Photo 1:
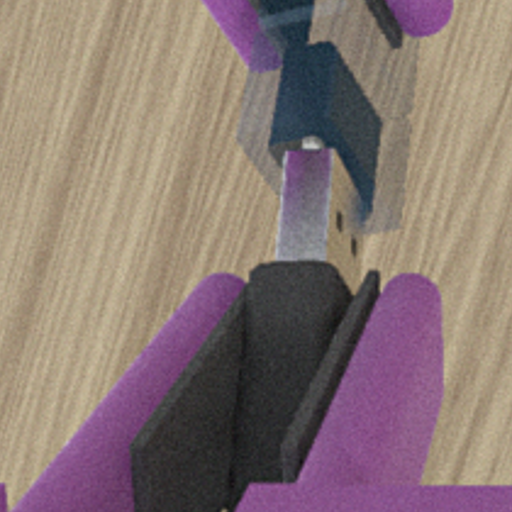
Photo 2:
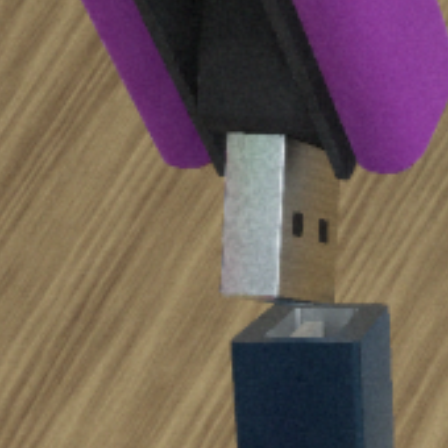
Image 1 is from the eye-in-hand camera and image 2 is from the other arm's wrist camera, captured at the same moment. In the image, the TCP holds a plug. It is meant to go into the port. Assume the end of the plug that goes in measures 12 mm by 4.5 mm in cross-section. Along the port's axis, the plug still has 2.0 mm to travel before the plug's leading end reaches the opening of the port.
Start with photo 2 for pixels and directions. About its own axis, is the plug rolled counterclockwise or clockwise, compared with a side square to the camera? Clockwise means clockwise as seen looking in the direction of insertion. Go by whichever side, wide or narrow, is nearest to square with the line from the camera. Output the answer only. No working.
Clockwise
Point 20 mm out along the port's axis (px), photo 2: (300, 55)
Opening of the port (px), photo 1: (320, 183)
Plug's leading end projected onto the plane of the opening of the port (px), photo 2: (280, 327)
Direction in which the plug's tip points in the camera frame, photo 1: [0.01, -0.91, 0.42]
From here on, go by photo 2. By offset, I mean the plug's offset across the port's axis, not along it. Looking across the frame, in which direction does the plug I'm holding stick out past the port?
To the left.
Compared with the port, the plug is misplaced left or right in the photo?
Left
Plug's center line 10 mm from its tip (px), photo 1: (318, 279)
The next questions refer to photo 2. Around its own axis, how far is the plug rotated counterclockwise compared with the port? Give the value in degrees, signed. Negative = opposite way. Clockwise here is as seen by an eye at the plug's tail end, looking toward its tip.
-11
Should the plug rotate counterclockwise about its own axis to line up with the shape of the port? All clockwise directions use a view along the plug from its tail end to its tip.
Yes
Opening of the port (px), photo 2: (313, 321)
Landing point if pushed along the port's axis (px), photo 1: (329, 162)
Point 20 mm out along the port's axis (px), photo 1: (295, 364)
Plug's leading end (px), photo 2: (279, 302)
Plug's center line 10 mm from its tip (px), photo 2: (285, 169)
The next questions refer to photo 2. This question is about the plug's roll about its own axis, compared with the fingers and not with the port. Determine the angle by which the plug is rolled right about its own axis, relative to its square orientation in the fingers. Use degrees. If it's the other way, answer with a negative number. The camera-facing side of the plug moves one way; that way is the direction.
+6
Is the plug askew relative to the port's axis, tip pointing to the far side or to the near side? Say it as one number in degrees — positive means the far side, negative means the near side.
-11
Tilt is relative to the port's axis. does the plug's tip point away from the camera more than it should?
no
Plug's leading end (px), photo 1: (326, 178)
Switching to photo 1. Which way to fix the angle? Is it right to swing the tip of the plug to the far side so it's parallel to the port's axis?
Yes
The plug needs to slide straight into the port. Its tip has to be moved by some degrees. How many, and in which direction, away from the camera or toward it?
12 degrees, away from the camera.
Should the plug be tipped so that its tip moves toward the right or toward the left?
Its tip should move toward the right.
